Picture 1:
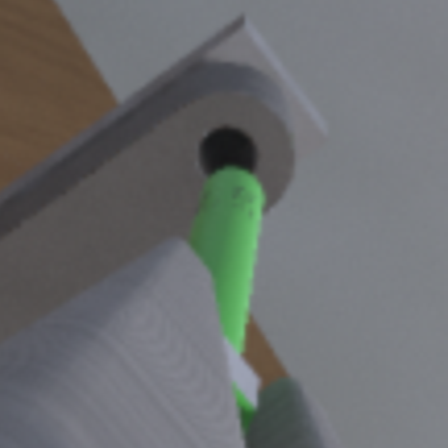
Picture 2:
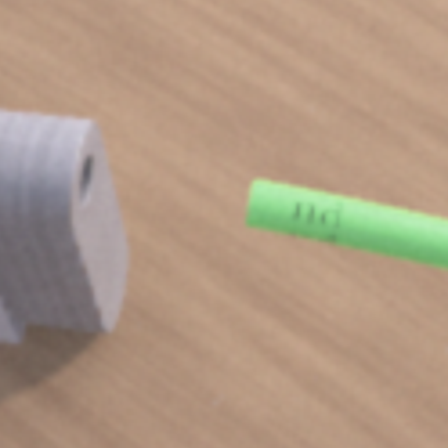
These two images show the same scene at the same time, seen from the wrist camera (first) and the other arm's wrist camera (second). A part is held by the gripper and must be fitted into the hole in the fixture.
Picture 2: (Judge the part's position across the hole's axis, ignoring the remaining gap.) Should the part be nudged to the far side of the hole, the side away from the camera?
Yes

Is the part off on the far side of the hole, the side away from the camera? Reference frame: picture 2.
No

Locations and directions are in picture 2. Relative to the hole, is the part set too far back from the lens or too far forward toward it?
Too far forward toward the lens, 3.0 mm.

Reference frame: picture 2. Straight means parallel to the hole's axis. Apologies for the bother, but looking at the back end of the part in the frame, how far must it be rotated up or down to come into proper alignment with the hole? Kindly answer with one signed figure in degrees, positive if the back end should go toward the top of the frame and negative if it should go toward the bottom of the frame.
+3°

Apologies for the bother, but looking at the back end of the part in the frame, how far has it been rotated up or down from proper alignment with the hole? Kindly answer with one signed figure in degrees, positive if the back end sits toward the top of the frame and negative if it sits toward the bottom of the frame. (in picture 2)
-3°
